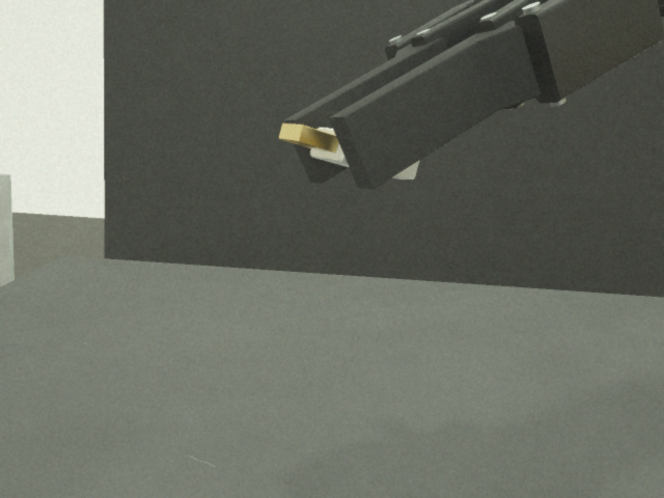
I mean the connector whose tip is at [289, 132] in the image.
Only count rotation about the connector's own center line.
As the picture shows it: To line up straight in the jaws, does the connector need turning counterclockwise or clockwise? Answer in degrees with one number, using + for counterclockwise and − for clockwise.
4
